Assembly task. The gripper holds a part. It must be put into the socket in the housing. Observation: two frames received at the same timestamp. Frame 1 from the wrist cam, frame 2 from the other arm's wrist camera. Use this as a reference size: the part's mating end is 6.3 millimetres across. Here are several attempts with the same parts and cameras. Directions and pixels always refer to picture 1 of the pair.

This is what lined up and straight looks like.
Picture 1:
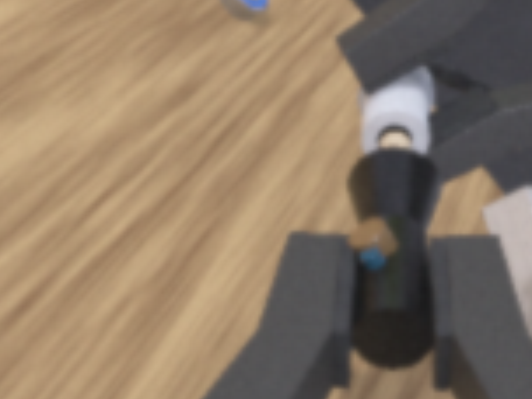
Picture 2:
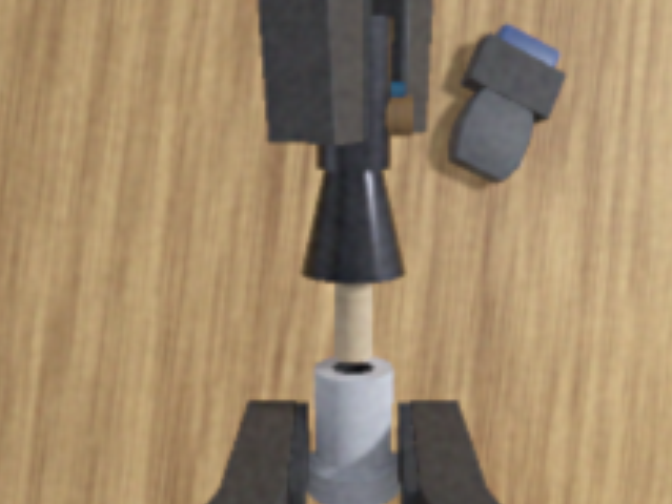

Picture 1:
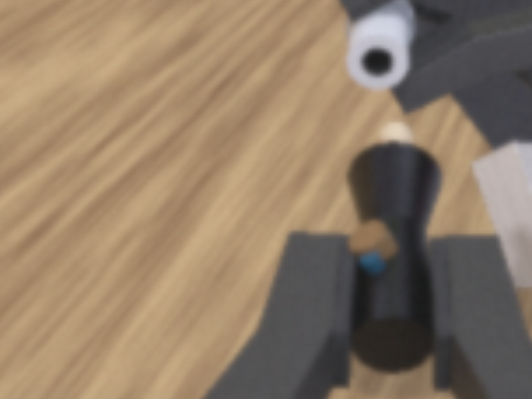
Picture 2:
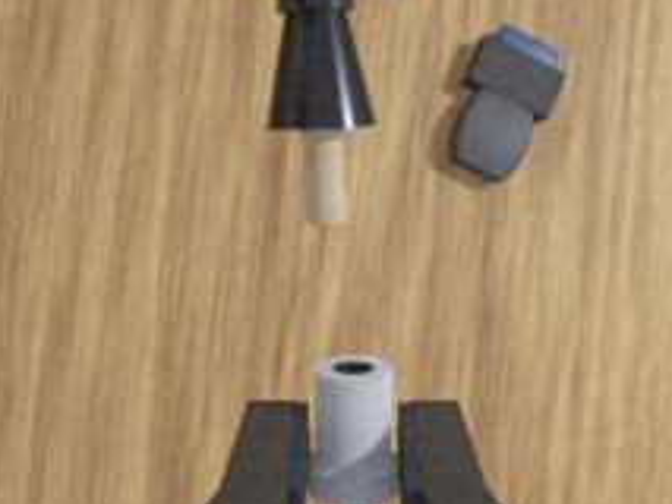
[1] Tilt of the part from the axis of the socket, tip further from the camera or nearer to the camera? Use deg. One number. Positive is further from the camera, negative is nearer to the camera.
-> -3
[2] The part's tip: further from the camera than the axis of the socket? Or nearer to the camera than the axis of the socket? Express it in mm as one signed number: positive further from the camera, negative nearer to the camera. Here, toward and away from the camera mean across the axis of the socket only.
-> 3
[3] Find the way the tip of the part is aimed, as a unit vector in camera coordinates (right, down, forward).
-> [0.03, -0.55, 0.83]

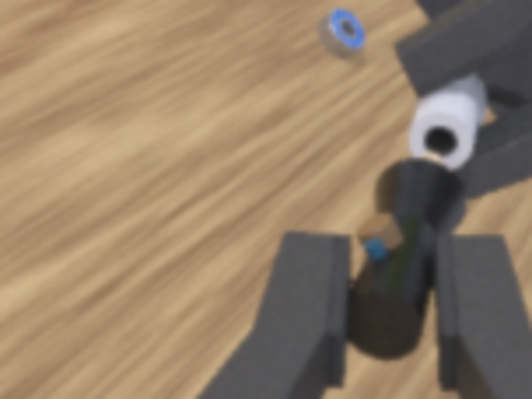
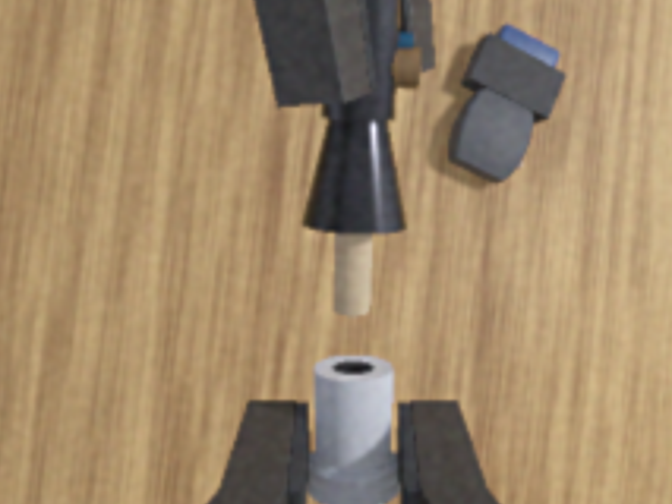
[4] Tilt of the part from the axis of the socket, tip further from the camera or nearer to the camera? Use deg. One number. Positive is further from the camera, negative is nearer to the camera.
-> 2
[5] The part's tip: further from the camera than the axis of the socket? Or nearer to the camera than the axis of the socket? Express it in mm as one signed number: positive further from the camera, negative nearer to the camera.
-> 1
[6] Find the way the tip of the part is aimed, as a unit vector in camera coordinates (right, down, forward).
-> [0.18, -0.38, 0.91]

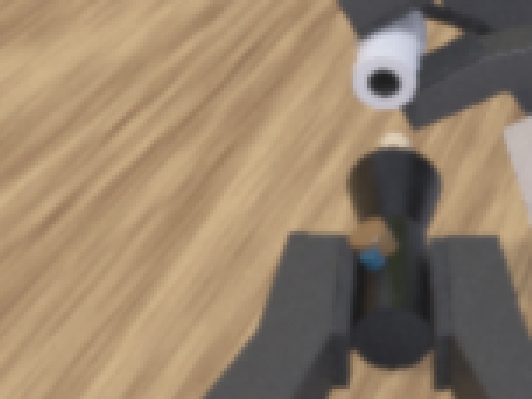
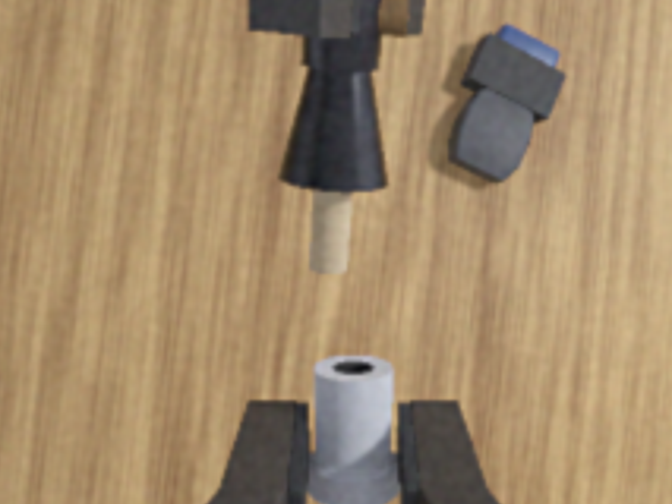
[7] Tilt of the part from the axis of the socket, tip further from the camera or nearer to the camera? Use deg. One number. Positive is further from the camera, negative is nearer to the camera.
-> 6
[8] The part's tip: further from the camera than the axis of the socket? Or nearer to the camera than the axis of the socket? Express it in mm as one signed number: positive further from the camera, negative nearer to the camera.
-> 3
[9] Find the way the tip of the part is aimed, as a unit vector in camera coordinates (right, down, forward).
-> [0.03, -0.49, 0.87]

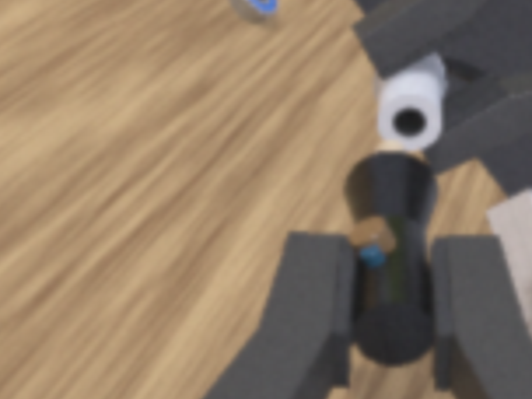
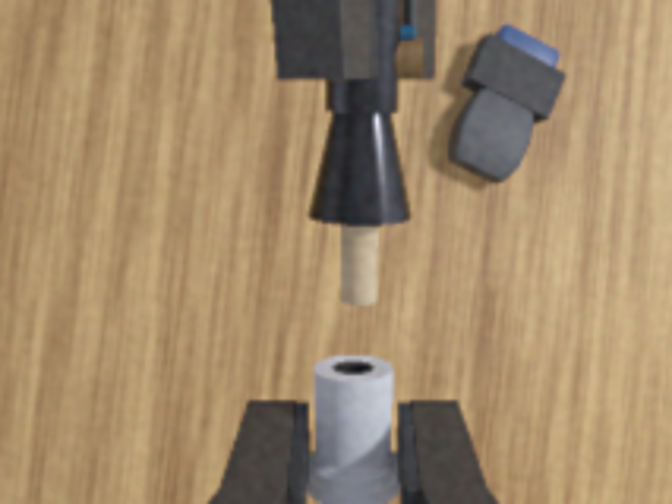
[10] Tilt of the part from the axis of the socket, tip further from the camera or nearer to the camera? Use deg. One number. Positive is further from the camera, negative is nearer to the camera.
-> 2
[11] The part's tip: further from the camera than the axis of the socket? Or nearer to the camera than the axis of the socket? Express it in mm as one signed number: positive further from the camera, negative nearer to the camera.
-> 1
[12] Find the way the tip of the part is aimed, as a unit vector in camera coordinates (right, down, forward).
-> [0.01, -0.45, 0.89]

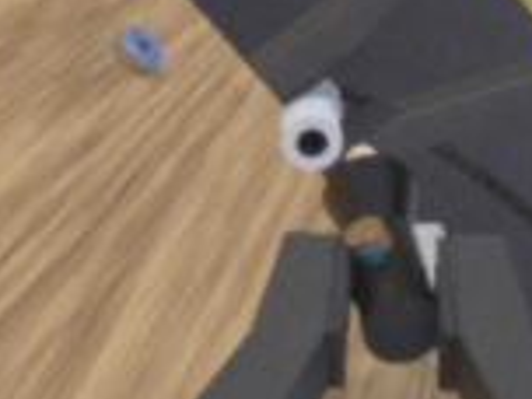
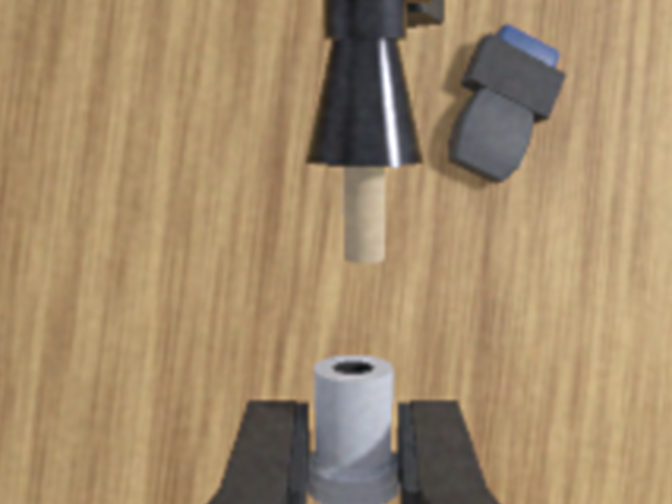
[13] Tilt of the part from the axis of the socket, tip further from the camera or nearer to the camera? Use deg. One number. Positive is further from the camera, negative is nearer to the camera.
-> 0
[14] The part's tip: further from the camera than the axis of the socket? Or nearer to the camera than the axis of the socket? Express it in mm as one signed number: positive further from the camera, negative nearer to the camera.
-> -5
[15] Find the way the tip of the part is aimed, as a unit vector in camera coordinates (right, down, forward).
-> [-0.12, -0.42, 0.90]
